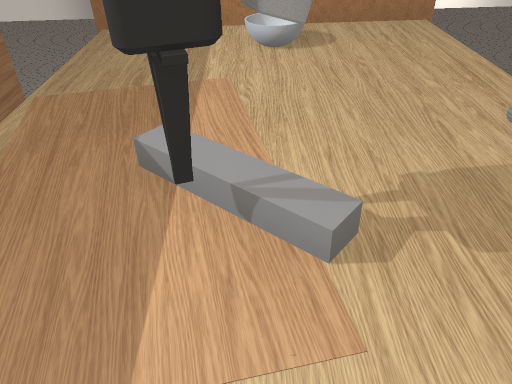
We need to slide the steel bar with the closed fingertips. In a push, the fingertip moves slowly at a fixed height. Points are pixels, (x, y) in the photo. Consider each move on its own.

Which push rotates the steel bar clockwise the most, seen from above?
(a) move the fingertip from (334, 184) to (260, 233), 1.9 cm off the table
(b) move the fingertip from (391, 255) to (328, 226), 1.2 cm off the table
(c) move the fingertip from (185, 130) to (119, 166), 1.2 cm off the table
(a)
